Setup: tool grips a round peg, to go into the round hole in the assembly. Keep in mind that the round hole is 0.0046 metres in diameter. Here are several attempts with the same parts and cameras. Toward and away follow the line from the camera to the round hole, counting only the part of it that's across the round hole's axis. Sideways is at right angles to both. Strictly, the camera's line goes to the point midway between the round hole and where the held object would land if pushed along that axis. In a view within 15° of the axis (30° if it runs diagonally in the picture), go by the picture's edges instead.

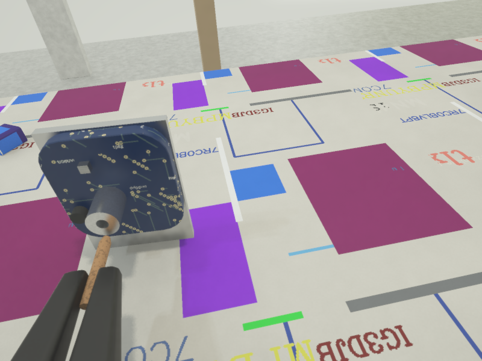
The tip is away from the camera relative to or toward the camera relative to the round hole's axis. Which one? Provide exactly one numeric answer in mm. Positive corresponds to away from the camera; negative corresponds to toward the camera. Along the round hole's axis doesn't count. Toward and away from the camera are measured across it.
5.3
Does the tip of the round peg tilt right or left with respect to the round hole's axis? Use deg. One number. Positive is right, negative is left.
0
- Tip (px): (106, 237)
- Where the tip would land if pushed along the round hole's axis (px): (107, 234)
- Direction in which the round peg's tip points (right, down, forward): [-0.10, -0.65, 0.76]

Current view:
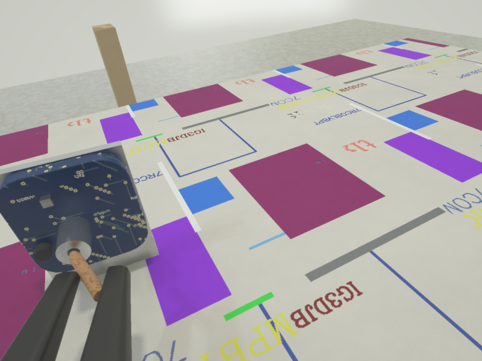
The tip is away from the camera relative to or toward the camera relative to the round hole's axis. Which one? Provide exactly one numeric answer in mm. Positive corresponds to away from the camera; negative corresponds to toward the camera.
-1.6
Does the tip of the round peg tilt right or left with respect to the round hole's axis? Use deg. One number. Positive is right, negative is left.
-17
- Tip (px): (73, 254)
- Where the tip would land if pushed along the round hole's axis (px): (73, 249)
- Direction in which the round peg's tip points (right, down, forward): [-0.67, -0.32, 0.67]

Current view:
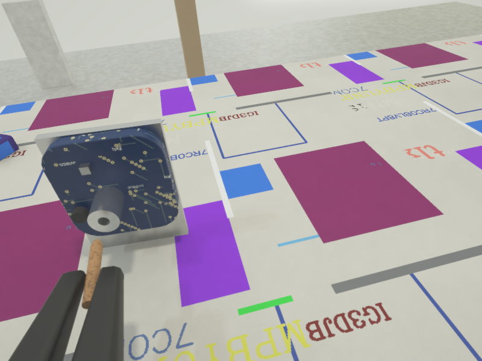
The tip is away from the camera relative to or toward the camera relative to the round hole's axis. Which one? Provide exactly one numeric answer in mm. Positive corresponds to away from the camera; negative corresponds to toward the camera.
2.5
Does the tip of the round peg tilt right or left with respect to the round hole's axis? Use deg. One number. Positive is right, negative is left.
-5
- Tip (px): (97, 241)
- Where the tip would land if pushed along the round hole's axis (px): (101, 225)
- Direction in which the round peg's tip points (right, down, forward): [-0.26, -0.56, 0.78]

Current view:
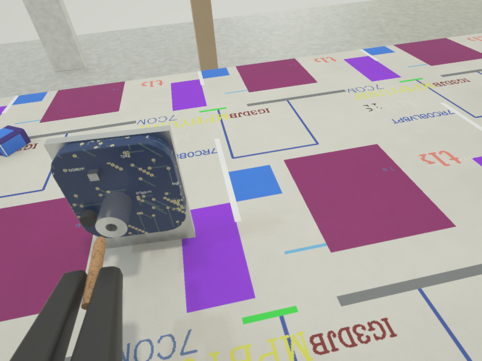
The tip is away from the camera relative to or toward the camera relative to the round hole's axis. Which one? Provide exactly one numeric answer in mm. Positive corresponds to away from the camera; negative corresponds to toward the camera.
-0.7
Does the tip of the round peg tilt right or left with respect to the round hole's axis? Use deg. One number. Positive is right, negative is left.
-4
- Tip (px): (100, 238)
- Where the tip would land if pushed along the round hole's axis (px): (104, 225)
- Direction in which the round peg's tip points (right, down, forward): [-0.19, -0.63, 0.75]

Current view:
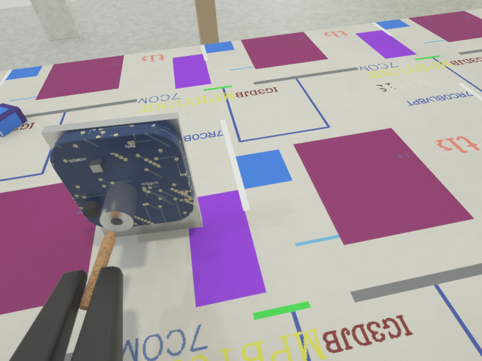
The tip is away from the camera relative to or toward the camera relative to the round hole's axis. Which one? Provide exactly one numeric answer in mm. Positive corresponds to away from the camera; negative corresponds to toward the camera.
2.6
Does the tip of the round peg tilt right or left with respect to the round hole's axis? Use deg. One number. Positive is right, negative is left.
5
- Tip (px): (111, 232)
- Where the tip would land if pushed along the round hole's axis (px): (113, 225)
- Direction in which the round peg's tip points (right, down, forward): [0.03, -0.76, 0.64]

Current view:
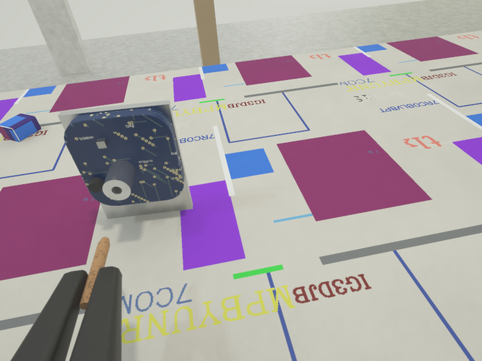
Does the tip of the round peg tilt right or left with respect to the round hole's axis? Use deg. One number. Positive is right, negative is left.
-1
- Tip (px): (105, 239)
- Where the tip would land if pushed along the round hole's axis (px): (119, 190)
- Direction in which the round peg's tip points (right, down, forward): [-0.13, -0.61, 0.78]

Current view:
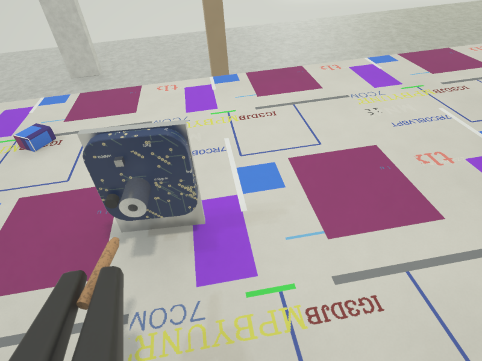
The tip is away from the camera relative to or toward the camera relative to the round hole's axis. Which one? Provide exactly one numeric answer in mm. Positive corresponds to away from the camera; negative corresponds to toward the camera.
-6.7
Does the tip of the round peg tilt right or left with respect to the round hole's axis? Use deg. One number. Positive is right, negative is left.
8
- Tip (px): (115, 239)
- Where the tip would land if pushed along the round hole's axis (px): (128, 196)
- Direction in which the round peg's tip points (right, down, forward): [0.05, -0.60, 0.80]
